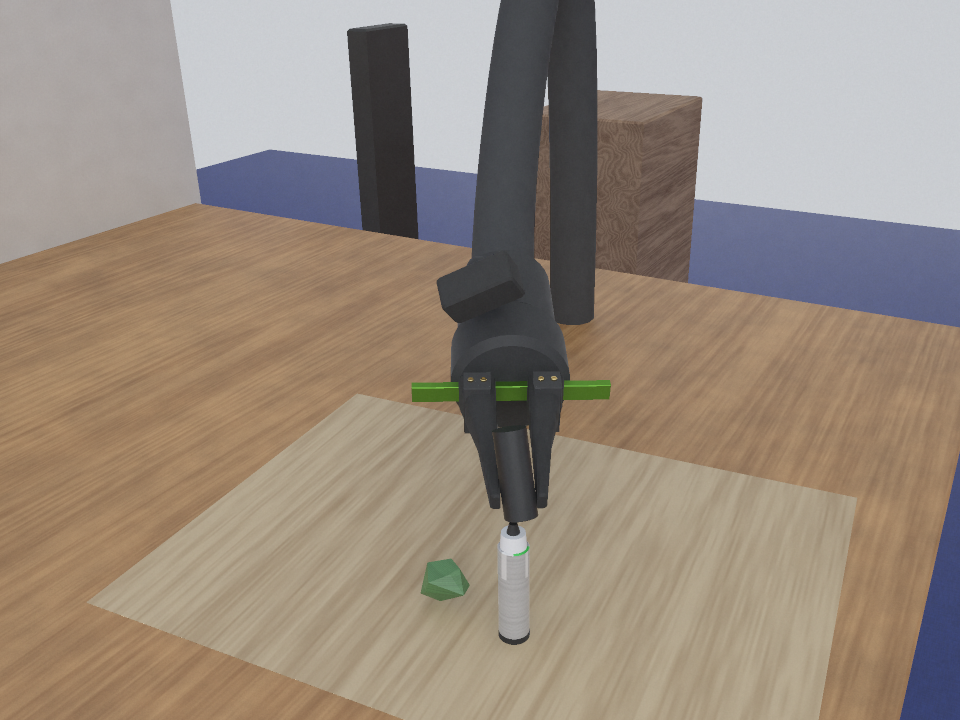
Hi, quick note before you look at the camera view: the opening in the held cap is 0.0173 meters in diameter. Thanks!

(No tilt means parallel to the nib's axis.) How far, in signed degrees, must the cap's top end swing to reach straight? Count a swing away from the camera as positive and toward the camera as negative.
-19°
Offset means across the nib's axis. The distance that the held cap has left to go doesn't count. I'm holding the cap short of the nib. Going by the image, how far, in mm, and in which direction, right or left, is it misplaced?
4.6 mm, right
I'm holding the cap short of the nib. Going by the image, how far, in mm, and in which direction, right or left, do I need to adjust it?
4.6 mm, left
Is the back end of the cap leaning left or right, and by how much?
Left, 7°
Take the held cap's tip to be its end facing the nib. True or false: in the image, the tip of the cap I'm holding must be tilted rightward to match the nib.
False
